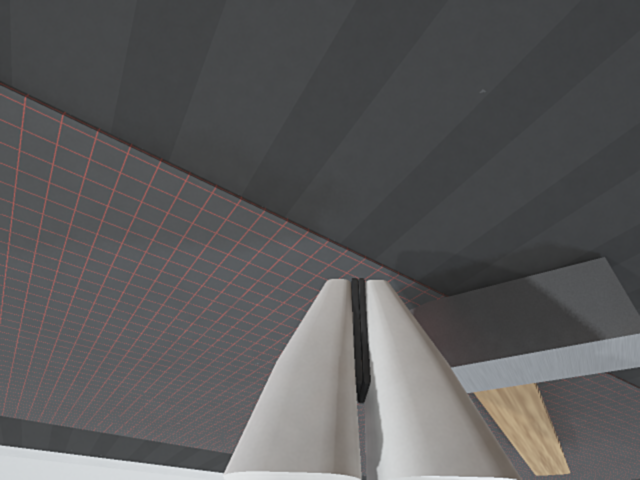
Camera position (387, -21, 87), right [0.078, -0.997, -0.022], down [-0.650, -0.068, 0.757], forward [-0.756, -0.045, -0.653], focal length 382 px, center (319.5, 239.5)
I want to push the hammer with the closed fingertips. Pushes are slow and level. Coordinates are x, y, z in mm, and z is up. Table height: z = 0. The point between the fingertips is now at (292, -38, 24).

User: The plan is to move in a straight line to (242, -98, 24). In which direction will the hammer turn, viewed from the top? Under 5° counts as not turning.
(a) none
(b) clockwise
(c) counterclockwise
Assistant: a

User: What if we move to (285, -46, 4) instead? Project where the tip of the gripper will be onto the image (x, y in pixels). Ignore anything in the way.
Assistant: (374, 254)

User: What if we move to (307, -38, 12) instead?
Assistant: (361, 228)
